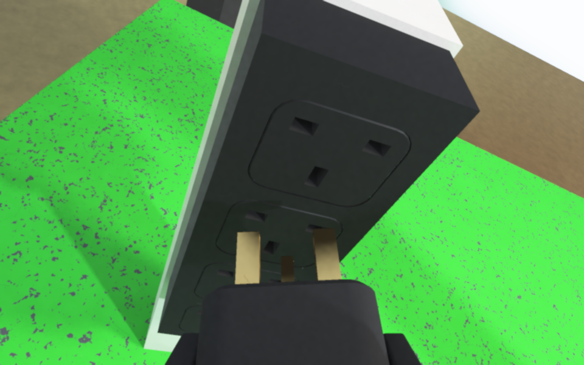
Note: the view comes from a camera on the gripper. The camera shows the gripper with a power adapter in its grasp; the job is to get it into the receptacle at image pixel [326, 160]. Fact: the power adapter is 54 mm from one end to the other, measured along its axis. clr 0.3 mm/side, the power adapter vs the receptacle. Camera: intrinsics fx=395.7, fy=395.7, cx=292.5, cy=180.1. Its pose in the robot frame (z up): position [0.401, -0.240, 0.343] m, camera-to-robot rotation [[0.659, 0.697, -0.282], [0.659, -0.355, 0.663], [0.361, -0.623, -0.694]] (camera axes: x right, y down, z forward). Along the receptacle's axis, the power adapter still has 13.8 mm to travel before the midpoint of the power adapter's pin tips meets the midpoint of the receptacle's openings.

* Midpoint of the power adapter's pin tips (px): [286, 249]
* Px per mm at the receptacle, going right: 3.5
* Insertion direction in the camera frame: [0.00, -0.74, 0.67]
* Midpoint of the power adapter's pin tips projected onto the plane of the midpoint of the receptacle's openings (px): [287, 214]

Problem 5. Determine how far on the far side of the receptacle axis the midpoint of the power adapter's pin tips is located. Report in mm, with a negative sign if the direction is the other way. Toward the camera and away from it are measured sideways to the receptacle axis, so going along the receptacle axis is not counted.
25.1

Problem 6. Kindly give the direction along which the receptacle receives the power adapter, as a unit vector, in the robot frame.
[-0.71, 0.71, 0.00]

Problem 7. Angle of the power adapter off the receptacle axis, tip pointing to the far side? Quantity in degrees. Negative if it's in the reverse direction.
-1

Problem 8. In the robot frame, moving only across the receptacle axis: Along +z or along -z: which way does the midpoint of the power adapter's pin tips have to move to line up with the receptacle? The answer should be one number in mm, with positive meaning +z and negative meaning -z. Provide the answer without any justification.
28.2

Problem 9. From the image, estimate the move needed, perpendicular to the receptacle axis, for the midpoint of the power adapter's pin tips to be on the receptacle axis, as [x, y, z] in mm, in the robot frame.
[1.2, 1.2, 28.2]

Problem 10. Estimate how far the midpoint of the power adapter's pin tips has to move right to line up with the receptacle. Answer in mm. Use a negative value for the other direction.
12.8

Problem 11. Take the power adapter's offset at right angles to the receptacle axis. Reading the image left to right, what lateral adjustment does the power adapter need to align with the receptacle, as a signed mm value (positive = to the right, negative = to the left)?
+12.8 mm

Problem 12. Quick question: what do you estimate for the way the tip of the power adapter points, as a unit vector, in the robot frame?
[-0.74, 0.67, 0.00]

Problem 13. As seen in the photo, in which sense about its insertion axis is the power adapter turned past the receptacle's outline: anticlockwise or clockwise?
anticlockwise

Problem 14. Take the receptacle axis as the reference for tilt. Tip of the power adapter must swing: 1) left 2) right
2
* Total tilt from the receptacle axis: 3°
